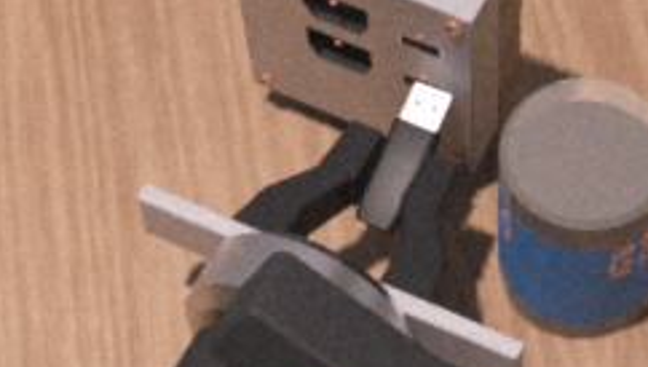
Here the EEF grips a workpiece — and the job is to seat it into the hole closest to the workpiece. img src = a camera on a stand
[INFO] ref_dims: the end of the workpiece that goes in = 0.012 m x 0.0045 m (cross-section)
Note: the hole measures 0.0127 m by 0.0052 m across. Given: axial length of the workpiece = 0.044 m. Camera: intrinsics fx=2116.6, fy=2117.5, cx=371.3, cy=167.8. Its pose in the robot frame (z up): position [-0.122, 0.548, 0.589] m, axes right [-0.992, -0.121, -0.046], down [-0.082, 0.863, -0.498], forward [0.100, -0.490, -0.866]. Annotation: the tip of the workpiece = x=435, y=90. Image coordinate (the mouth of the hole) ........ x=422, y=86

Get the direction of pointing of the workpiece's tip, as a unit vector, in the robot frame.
[-0.32, -0.89, 0.32]
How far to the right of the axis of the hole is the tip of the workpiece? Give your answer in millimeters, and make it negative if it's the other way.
3.8
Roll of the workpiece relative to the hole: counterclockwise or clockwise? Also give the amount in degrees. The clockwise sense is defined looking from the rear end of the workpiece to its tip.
Unclear from this view: probably between 14.0 degrees clockwise and 17.0 degrees counterclockwise. I'd look again from closer, or from another side.
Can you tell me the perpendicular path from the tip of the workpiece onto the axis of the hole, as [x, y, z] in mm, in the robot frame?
[4.3, -1.6, -1.9]
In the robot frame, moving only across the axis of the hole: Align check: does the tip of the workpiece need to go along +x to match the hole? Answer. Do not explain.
yes
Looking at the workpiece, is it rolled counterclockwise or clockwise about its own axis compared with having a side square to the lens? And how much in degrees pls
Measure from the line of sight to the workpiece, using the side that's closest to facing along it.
Hard to tell from this view: probably between 5.0 degrees clockwise and 26.0 degrees counterclockwise. A closer look or another angle would help.
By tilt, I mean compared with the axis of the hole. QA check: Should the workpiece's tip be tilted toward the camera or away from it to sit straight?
The tip should be tilted 18.0° away from the camera.
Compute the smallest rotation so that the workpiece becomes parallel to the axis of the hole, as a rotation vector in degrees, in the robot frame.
[18, -6, 0]
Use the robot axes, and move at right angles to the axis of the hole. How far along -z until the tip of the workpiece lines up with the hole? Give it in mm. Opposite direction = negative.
1.9
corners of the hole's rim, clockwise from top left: x=403, y=73, x=441, y=89, x=442, y=98, x=404, y=83
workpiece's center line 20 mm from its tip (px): x=407, y=151
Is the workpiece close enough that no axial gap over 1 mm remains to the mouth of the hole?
yes
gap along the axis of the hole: 0.8 mm
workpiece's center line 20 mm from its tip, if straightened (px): x=405, y=142
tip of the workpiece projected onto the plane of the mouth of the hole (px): x=436, y=88
